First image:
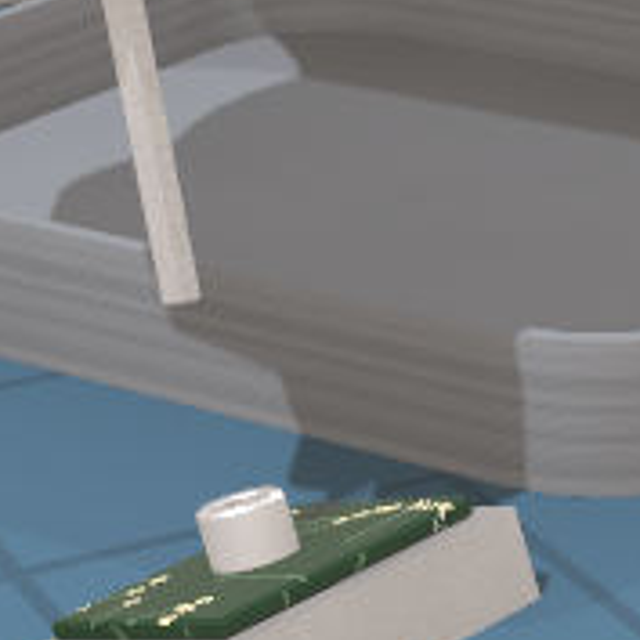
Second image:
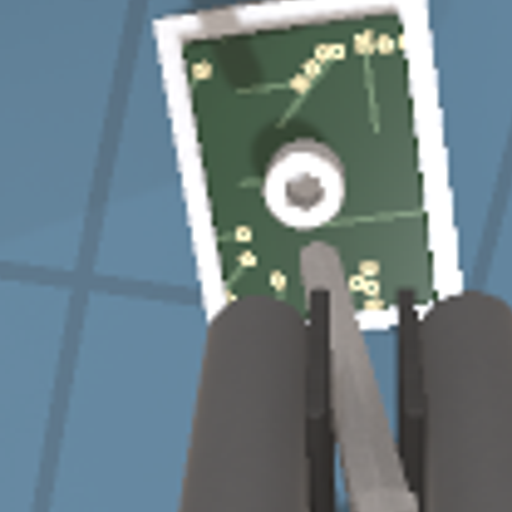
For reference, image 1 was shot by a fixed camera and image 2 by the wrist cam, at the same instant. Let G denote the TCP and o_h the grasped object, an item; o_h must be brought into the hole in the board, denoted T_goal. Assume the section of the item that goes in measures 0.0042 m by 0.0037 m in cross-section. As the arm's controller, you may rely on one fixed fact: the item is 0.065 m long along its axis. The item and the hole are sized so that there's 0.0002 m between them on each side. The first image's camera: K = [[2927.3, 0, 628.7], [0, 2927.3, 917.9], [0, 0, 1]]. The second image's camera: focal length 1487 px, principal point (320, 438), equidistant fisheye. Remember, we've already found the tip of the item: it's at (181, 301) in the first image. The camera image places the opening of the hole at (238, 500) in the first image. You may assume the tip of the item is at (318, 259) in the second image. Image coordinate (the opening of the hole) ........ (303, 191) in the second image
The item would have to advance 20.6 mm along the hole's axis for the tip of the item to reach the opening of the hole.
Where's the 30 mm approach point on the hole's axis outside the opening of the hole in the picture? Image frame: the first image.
(147, 204)

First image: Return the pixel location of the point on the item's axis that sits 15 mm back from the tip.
(150, 144)

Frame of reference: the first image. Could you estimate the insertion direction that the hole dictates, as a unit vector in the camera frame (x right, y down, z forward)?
[0.24, 0.90, 0.35]

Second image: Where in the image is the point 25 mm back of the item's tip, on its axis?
(338, 337)

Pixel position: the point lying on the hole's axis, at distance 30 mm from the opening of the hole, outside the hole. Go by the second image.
(290, 281)

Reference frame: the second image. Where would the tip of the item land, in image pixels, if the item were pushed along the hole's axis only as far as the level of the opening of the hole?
(324, 200)

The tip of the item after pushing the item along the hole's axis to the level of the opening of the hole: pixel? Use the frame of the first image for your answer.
(243, 503)

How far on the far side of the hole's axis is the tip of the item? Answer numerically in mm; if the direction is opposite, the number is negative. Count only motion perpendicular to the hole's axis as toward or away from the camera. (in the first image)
-3

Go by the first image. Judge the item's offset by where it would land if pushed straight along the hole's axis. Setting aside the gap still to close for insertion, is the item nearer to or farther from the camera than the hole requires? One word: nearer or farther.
nearer

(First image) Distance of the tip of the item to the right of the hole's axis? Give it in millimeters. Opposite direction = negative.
0

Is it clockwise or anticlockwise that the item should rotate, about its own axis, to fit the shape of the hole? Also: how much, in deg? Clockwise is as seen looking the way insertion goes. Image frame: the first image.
Hard to tell from this view: probably between 20.0° clockwise and 12.0° anticlockwise. A closer look or another angle would help.

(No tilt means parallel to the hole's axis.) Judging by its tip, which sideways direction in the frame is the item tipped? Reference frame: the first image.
Left

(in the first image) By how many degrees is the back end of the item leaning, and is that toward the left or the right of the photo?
5.9°, toward the right.

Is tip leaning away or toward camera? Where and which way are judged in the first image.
away

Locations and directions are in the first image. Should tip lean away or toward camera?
toward

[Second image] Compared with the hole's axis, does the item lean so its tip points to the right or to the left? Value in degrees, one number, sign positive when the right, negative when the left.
-5.3

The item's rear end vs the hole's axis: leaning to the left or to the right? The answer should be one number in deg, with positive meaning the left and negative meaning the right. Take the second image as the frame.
-5.3
